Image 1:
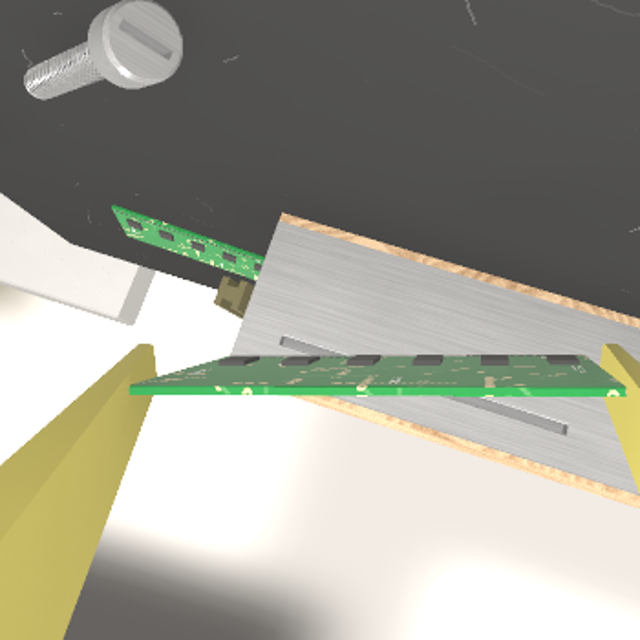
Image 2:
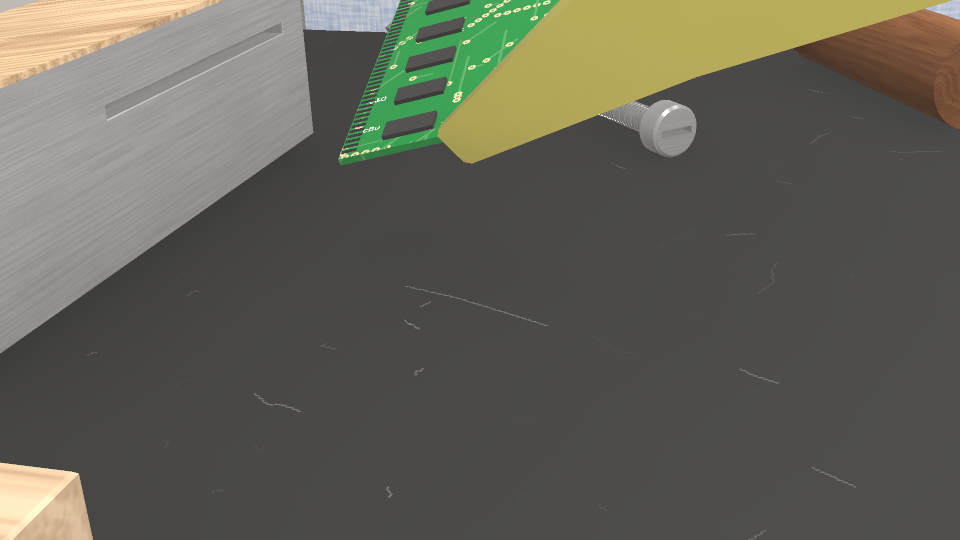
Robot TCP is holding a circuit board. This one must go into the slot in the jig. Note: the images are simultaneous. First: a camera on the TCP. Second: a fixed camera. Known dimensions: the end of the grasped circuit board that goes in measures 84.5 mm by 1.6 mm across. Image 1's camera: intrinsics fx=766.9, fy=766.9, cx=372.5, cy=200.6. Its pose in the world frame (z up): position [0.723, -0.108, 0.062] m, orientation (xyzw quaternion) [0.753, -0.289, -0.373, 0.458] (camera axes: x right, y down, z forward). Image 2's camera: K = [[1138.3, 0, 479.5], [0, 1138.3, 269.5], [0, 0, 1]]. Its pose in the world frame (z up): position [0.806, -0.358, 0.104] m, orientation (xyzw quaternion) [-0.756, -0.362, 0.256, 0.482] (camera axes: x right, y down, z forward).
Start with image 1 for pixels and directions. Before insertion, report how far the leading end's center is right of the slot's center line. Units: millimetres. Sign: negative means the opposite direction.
-7

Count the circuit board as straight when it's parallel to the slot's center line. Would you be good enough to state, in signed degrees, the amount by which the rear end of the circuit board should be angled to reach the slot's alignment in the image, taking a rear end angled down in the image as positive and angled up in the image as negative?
-13°

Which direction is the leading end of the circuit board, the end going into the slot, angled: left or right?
right

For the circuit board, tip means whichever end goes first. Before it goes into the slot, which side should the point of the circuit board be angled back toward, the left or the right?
It should be angled back toward the left.

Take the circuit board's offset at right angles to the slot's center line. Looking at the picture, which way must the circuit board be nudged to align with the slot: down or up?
Down

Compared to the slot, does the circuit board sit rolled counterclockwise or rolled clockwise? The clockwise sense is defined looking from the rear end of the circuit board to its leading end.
counterclockwise

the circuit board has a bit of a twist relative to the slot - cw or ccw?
ccw
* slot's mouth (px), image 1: (421, 383)
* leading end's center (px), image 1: (400, 358)
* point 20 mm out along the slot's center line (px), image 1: (425, 376)
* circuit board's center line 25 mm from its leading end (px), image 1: (387, 371)
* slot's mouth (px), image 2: (206, 64)
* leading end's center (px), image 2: (377, 62)
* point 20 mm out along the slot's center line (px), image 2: (279, 67)
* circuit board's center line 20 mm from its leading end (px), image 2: (454, 43)
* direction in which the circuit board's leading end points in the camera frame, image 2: [-0.93, 0.17, 0.31]
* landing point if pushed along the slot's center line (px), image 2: (220, 57)
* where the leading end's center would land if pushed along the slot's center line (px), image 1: (396, 376)

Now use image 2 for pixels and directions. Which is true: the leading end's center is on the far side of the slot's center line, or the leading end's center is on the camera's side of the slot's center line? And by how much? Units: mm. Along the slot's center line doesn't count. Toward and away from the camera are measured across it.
7 mm to the far side

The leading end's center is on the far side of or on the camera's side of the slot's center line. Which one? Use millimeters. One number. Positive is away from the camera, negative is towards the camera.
7
